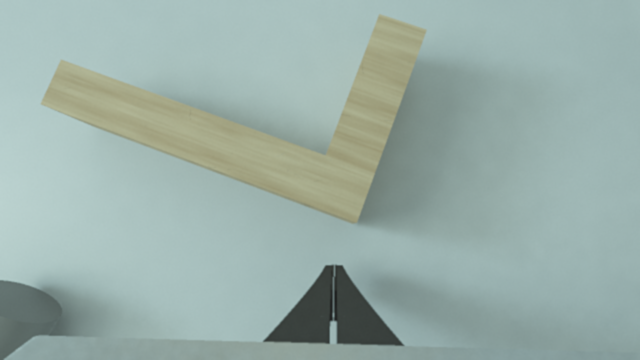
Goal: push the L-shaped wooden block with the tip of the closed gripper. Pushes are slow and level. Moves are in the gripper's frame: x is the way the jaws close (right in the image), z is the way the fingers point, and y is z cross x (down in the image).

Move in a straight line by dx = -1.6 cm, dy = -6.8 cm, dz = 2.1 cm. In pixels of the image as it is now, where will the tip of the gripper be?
(300, 107)

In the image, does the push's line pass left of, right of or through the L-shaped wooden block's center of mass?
Right of it

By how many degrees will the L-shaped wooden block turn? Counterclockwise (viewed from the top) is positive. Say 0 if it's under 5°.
29
